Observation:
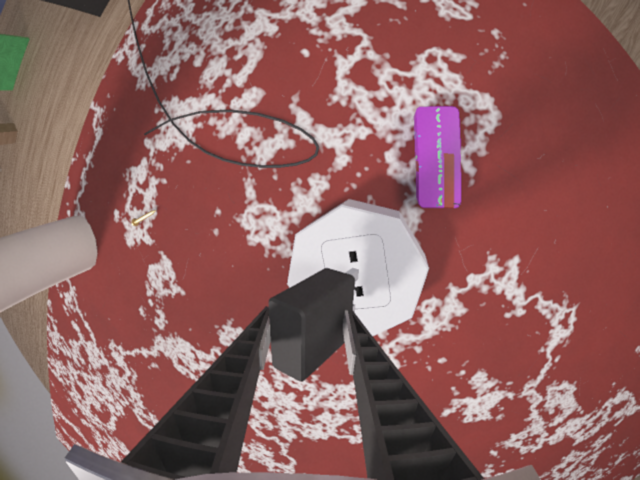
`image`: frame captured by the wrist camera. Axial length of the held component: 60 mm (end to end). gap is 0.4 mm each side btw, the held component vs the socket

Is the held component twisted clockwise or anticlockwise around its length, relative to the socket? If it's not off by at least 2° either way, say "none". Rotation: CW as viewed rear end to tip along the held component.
clockwise
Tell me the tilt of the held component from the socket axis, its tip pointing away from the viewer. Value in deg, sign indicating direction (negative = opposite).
-7
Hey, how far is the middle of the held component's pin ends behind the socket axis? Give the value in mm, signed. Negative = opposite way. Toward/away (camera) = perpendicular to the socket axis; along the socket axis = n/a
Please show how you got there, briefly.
Tip at [354, 291], socket at [356, 274]
Gap along the axis ≈ 10.7 mm
Pushed straight in, it lands at [356, 283]
Its miss has a component of 8.8 px away from the viewer
Scale that way ≈ 1.56 px/mm
Offset = 8.8 / 1.56 = 5.6 mm
Answer: 5.6
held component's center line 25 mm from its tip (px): [330, 309]
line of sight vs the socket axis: 22°
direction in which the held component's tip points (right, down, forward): [0.56, -0.24, 0.79]
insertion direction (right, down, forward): [0.24, -0.25, 0.94]
